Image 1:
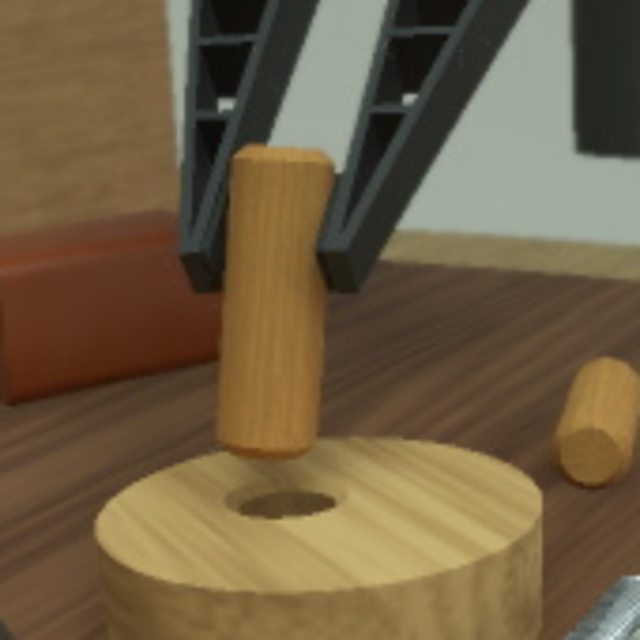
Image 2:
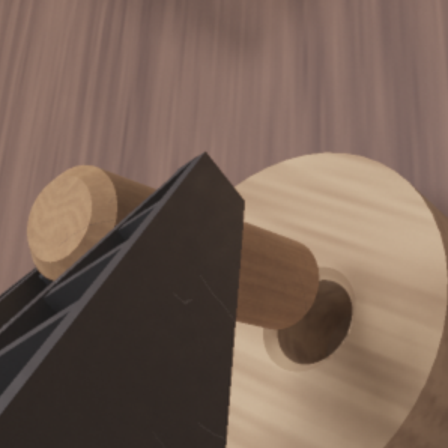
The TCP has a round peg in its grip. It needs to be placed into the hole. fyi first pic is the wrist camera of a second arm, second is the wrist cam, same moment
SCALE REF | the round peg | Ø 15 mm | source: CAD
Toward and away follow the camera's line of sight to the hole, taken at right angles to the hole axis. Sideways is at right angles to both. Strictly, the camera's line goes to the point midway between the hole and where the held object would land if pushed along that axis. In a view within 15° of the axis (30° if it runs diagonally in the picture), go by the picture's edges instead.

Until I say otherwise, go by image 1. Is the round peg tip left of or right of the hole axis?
left
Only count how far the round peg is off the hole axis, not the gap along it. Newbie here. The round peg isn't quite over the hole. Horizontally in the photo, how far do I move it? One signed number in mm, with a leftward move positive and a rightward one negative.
-2.6 mm
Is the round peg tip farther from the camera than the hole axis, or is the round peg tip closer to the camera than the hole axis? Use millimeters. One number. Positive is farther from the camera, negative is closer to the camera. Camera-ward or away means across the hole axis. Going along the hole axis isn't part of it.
-1.3
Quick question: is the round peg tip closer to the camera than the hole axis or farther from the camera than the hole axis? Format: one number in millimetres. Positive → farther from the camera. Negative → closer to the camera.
-1.3
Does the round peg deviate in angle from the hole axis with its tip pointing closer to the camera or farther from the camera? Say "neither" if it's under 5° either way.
closer
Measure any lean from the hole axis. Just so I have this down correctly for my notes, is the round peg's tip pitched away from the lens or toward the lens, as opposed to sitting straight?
Toward
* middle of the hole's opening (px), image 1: (286, 496)
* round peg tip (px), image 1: (265, 453)
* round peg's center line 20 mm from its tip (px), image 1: (273, 319)
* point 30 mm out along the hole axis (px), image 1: (272, 303)
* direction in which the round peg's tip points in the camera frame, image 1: [-0.07, 0.94, 0.34]
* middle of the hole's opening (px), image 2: (308, 318)
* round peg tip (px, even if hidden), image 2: (288, 286)
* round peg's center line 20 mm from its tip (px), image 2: (204, 261)
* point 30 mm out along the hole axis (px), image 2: (187, 250)
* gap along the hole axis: 7.6 mm
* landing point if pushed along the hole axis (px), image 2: (315, 302)
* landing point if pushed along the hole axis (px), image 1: (269, 501)
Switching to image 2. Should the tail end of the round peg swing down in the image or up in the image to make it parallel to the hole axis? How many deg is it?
9° up
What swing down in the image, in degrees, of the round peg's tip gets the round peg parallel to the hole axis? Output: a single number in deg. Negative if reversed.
9
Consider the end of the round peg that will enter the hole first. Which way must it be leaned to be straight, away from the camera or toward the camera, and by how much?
Toward the camera, 5°
